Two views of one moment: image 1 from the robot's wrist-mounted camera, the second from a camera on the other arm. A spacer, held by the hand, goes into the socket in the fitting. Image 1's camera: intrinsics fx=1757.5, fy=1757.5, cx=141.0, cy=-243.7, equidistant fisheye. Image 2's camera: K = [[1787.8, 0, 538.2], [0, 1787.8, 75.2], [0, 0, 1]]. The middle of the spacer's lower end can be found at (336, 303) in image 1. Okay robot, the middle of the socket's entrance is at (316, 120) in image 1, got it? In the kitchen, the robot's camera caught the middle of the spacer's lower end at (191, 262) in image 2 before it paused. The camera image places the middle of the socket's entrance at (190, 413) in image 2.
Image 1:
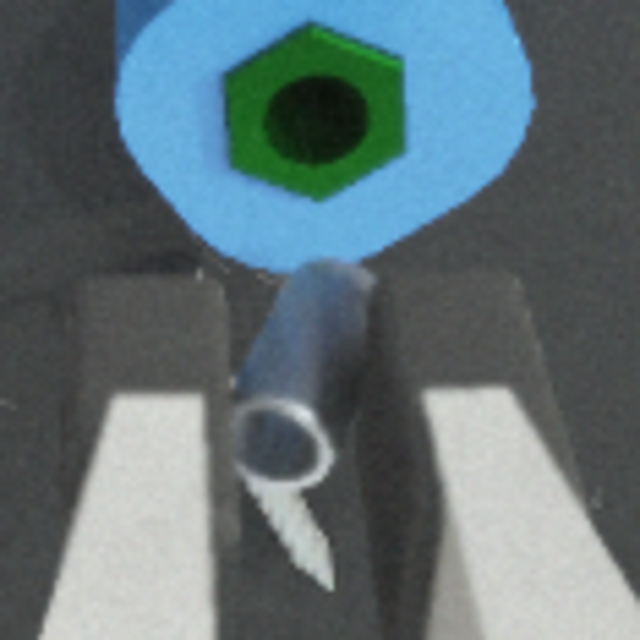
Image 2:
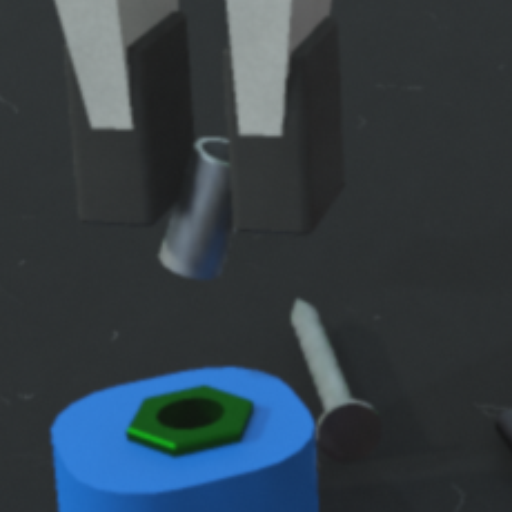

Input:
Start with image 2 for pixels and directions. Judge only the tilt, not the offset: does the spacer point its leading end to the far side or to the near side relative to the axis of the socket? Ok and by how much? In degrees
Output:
far side, 6°
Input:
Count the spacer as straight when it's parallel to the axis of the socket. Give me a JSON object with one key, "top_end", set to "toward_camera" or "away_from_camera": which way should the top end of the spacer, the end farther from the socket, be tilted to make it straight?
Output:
{"top_end": "away_from_camera"}
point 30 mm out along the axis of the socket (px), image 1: (353, 343)
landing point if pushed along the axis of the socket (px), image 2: (200, 399)
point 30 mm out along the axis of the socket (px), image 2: (175, 203)
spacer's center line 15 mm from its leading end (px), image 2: (222, 162)
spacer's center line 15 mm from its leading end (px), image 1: (280, 432)
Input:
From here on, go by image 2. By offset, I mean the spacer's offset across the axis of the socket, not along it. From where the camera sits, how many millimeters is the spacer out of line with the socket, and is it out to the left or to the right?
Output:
1.4 mm, to the right
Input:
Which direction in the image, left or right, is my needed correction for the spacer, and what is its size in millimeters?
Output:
Left, 1.4 mm
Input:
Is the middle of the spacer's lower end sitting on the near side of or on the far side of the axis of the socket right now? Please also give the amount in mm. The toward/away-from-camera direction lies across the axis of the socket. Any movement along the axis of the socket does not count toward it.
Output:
far side, 3.7 mm
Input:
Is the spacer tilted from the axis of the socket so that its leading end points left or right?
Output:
left
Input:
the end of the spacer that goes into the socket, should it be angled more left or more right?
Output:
right
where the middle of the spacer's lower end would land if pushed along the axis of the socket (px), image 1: (314, 160)
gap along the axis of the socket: 20.1 mm
